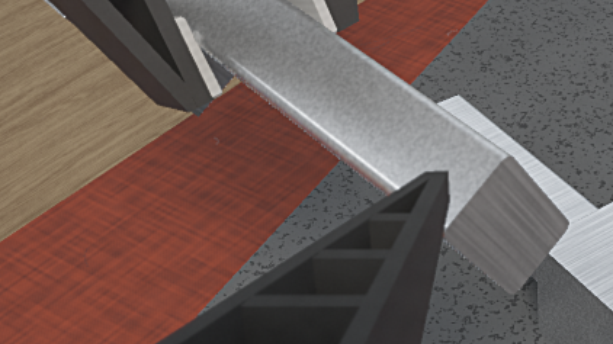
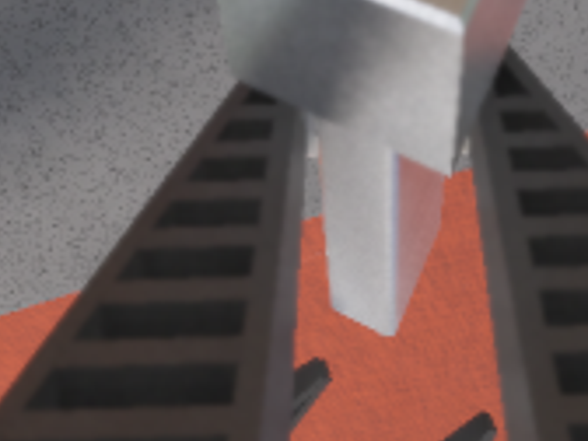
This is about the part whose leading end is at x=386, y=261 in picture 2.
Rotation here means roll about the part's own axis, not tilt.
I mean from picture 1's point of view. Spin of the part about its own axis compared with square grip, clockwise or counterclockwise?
counterclockwise
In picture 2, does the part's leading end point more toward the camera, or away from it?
away
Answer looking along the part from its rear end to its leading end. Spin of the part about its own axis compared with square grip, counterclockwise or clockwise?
clockwise
